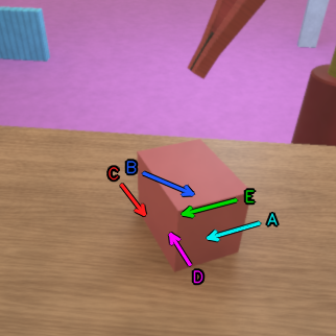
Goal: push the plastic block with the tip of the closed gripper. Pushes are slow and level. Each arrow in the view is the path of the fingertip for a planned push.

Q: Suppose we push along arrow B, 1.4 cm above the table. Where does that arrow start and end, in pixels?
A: From [144, 173] to [192, 193]

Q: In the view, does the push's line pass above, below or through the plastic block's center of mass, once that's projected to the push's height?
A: Above it

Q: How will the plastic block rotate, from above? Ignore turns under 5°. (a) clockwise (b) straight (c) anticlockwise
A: a
